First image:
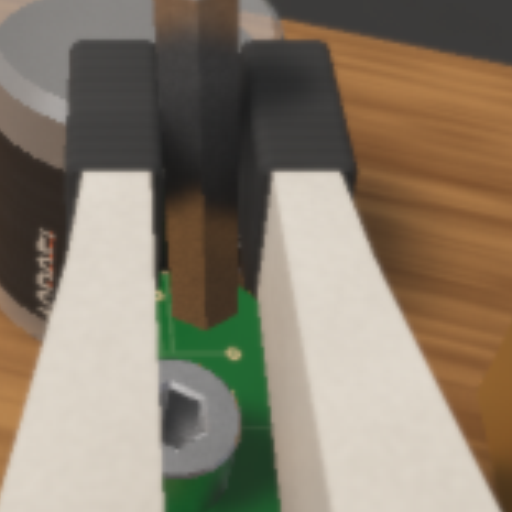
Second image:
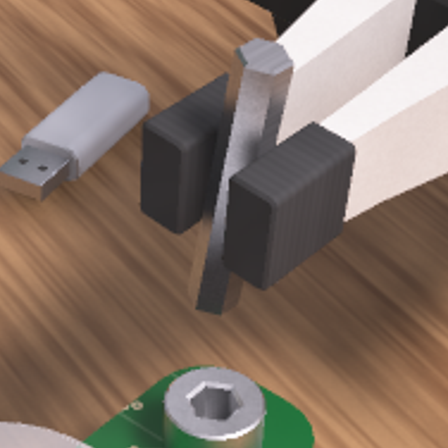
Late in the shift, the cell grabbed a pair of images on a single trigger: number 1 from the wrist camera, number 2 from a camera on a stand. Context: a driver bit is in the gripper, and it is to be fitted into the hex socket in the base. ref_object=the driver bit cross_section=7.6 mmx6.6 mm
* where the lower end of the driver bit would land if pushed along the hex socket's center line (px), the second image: (207, 398)
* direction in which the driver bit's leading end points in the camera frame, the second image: [-0.13, 0.67, 0.73]
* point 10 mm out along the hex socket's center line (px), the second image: (217, 353)
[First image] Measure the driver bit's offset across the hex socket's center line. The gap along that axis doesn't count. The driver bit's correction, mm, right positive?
-1.1 mm
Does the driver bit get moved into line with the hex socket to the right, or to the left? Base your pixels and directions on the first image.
left
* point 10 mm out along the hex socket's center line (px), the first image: (182, 363)
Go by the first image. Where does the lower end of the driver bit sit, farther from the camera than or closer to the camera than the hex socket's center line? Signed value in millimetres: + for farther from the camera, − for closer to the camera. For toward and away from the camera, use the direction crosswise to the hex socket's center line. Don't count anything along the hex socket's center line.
0.6
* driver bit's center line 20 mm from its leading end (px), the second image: (234, 195)
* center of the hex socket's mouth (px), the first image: (173, 414)
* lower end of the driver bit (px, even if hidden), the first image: (204, 302)
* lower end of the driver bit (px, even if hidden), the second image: (212, 299)
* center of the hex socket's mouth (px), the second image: (214, 400)
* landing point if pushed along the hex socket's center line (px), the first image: (183, 411)
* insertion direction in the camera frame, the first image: [-0.06, 0.72, 0.69]
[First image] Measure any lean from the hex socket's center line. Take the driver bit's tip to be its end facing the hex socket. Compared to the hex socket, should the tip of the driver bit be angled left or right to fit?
Left.
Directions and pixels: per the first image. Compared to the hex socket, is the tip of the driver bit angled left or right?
Right.
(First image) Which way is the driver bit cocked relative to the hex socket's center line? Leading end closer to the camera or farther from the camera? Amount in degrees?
3 deg farther
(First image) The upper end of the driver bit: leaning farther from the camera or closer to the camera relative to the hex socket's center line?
closer
